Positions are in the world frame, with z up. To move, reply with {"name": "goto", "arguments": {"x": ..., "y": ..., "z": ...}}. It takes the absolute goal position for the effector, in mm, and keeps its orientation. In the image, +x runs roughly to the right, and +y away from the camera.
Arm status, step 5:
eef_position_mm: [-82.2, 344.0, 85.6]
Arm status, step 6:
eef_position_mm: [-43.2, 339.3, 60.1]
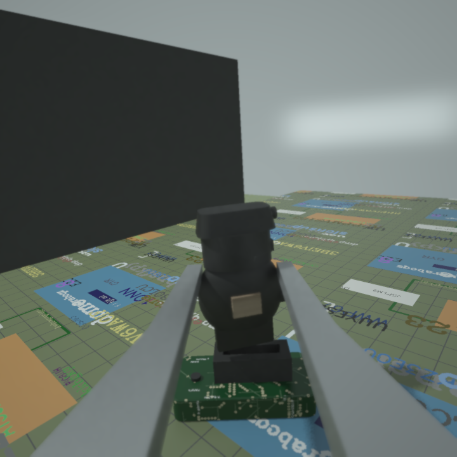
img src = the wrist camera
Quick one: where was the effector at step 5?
[-82.2, 344.0, 85.6]
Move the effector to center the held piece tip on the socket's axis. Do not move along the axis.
{"name": "goto", "arguments": {"x": -40.3, "y": 344.9, "z": 60.1}}
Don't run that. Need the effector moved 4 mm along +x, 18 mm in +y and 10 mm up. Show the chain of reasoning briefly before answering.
Now at [-43.2, 339.3, 60.1]
Move by [4.0, 18.0, 10.0]
x: -43.2 + 4.0 = -39.2
y: 339.3 + 18.0 = 357.3
z: 60.1 + 10.0 = 70.1
=> {"name": "goto", "arguments": {"x": -39.2, "y": 357.3, "z": 70.1}}
